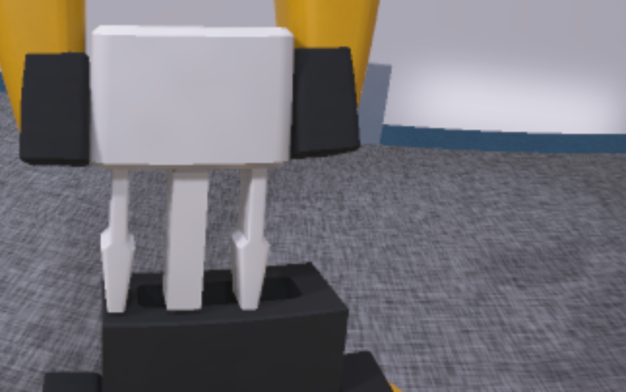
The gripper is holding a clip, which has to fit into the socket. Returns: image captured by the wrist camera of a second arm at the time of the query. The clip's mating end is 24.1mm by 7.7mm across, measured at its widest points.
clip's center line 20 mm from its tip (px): [187, 176]

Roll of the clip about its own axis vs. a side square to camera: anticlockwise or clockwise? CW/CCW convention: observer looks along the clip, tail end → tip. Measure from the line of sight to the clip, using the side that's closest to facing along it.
anticlockwise

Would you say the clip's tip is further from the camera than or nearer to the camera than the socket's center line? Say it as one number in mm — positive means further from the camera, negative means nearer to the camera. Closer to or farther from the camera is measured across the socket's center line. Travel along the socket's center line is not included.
-4.3

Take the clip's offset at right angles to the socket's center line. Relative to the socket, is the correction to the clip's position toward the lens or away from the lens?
Away from the lens

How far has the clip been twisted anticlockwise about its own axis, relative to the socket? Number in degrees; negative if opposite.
0.4
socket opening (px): [218, 292]

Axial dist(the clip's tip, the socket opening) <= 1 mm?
yes
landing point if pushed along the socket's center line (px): [180, 304]
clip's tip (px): [180, 301]

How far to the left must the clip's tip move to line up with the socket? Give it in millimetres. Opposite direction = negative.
-5.6

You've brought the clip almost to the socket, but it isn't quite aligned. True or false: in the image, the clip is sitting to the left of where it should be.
True
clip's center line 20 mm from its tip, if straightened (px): [183, 177]

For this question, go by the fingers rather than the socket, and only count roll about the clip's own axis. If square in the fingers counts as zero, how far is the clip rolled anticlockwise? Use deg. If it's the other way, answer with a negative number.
0.0

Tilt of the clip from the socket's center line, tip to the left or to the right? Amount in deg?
left, 1.4°
